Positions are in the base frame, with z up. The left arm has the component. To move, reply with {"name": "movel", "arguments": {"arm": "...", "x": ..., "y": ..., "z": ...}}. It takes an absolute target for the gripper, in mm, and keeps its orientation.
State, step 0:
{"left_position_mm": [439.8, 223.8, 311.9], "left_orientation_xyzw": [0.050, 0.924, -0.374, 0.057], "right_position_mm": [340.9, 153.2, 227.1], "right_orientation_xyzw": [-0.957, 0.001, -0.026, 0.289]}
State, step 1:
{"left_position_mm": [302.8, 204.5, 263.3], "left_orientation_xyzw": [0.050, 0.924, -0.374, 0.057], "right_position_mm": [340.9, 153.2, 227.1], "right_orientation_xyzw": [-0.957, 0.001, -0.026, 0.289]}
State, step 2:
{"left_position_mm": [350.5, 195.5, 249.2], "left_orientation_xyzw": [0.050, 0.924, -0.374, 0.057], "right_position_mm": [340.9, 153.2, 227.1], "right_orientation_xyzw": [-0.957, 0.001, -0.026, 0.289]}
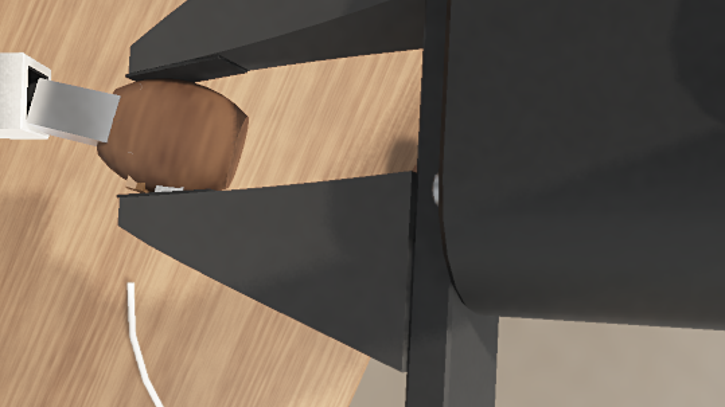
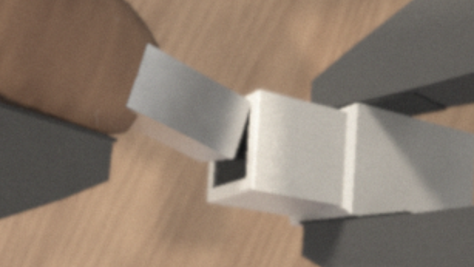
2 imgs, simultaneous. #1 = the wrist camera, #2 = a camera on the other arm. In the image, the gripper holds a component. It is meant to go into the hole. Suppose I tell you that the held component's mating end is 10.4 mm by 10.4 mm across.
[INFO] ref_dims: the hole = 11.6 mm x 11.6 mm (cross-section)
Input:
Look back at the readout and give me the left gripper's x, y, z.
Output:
[350.5, 195.5, 249.2]
